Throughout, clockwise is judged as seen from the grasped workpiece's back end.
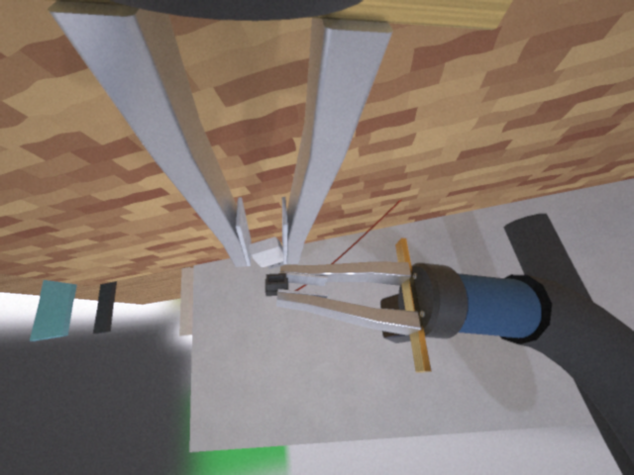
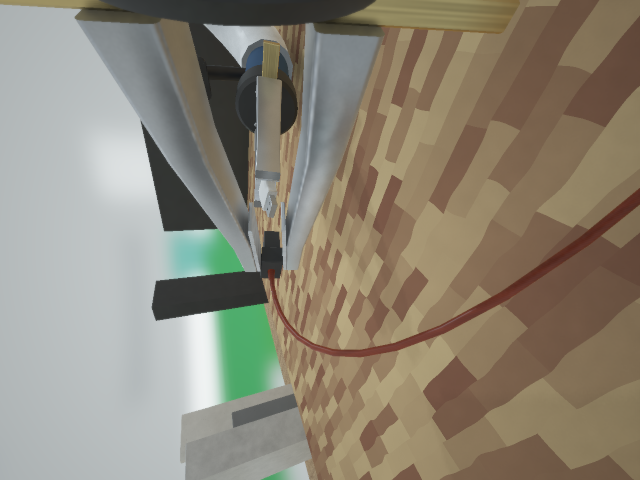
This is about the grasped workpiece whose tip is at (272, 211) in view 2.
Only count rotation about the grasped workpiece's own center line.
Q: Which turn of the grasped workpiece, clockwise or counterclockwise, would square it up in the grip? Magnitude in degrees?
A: 11.5° clockwise
